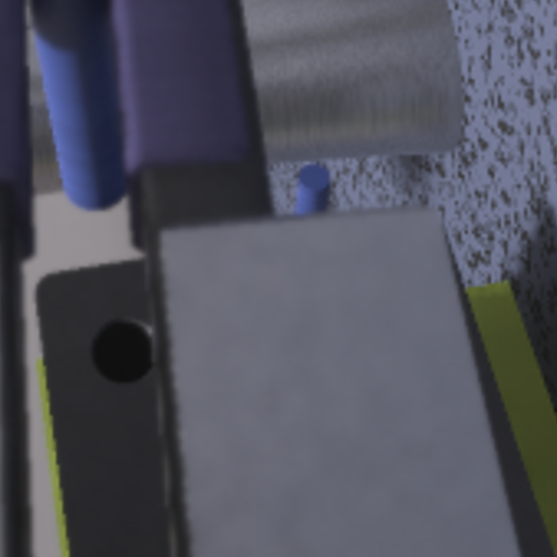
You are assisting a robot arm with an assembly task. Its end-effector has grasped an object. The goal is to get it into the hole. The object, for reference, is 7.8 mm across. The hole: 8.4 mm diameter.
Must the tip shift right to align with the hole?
yes

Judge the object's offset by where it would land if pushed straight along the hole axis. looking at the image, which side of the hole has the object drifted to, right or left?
left

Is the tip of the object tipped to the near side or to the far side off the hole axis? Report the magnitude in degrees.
far side, 1°

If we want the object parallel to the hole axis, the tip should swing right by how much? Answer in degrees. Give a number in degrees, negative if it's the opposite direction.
-2

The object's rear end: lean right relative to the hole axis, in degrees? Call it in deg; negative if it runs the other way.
-2

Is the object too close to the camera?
No.
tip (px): (97, 180)
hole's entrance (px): (125, 350)
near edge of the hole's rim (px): (127, 381)
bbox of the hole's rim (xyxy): [93, 320, 156, 381]
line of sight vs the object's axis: 27°
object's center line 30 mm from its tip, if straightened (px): (85, 33)
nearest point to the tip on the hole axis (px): (116, 208)
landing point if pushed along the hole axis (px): (108, 325)
